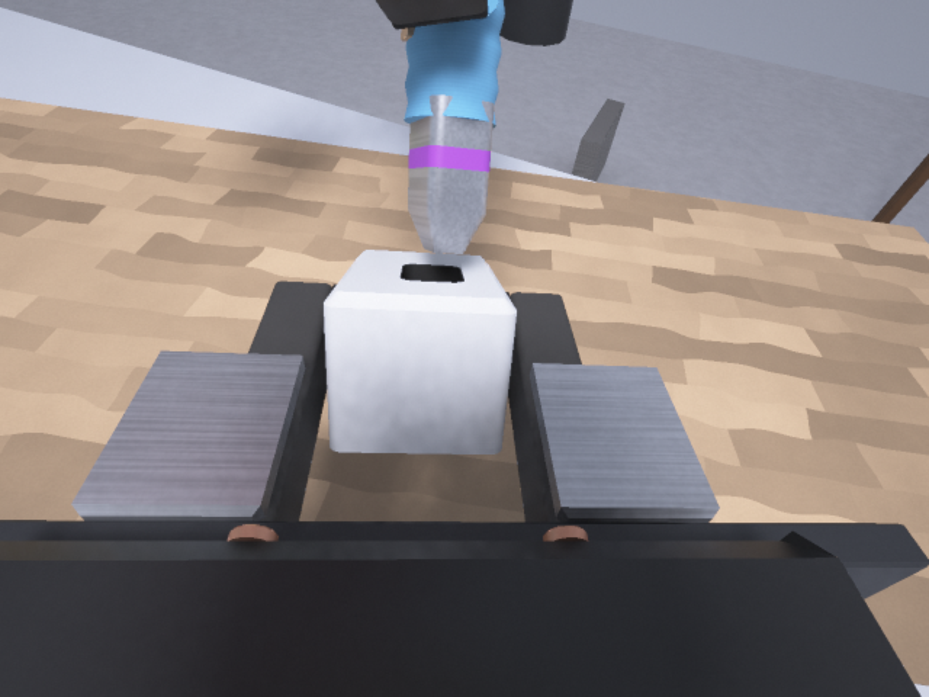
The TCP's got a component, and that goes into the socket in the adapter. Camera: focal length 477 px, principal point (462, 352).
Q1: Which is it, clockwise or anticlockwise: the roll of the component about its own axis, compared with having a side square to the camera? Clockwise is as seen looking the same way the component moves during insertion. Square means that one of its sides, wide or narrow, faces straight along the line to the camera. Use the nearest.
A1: anticlockwise

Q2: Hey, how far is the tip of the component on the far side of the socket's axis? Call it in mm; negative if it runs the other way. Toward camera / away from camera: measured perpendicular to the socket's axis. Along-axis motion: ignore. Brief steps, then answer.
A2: Tip at (443, 250), socket at (432, 272)
Gap along the axis ≈ 4.4 mm
Pushed straight in, it lands at (442, 273)
Its miss has a component of 0.0 px further from the camera
Scale that way ≈ 1.05 px/mm
Offset = 0.0 / 1.05 = 0.0 mm
Final answer: 0.0

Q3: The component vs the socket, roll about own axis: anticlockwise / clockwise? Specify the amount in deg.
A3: 18 degrees anticlockwise

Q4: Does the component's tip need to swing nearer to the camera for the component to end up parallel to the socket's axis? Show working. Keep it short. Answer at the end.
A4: If it were straight, the component would be seen about 81° from end-on
It's seen about 84° from end-on
Its rear end leans 84 - 81 = 3° further from the camera, so its tip points nearer to the camera
Final answer: no

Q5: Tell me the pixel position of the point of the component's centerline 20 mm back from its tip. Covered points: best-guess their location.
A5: (449, 139)

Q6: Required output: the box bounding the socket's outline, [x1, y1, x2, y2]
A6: [398, 263, 465, 283]

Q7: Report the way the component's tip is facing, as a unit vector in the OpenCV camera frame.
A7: [-0.06, 0.95, 0.31]

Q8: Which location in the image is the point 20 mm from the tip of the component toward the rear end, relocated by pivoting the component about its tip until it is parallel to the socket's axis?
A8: (448, 139)

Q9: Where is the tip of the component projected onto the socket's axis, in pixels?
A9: (433, 250)
